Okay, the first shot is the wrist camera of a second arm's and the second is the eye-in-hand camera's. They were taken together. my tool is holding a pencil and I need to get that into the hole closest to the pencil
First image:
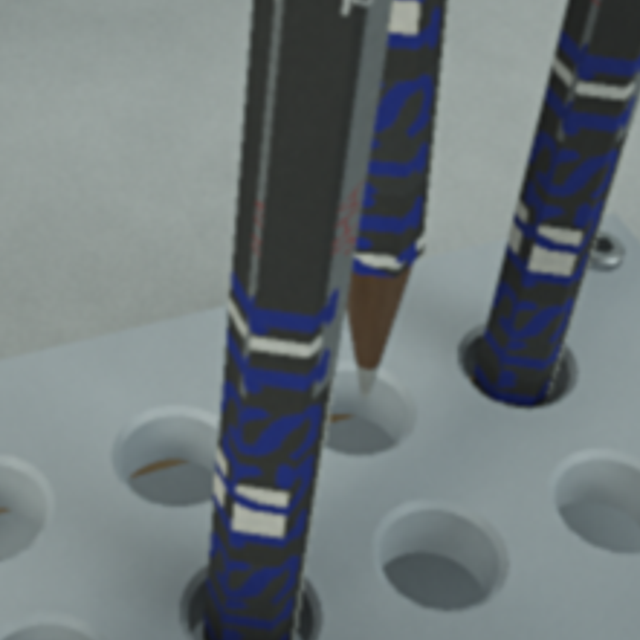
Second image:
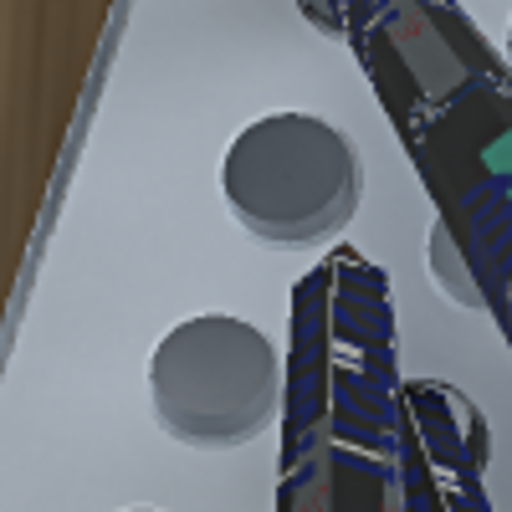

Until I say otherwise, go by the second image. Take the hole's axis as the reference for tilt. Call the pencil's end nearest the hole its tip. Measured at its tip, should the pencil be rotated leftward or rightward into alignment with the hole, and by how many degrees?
Leftward, 5°
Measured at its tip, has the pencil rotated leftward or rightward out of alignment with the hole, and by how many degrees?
Rightward, 5°
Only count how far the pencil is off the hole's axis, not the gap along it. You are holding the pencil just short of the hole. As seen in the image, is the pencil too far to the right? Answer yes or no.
Yes
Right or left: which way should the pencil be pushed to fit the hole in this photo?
It should be pushed to the left.
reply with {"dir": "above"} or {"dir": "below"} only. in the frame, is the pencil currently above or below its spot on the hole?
{"dir": "below"}
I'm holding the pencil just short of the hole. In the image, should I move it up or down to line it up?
up
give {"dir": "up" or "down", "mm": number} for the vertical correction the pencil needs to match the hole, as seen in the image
{"dir": "up", "mm": 3.5}
